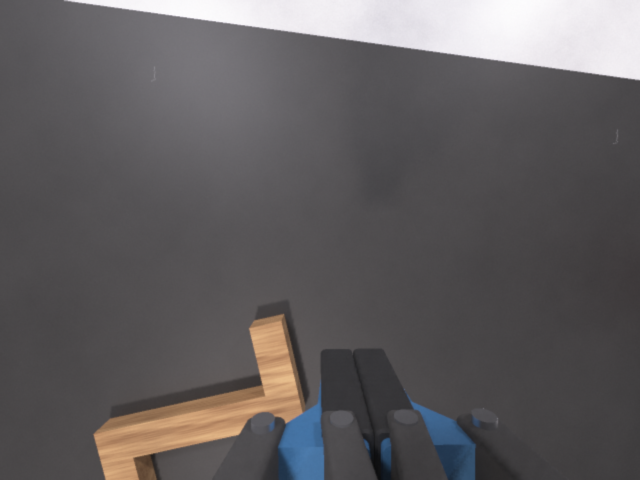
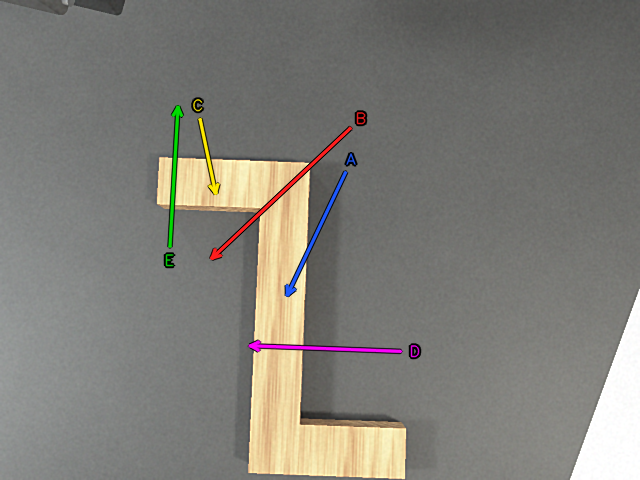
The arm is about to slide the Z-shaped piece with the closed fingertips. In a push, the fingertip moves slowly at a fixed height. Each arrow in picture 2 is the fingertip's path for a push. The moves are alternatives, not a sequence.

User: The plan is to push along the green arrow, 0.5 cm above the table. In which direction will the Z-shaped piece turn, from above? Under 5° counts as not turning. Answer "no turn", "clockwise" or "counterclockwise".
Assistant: clockwise

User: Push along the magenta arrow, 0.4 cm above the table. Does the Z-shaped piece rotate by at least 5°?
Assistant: Yes

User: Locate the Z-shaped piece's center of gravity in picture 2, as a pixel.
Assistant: [280, 314]
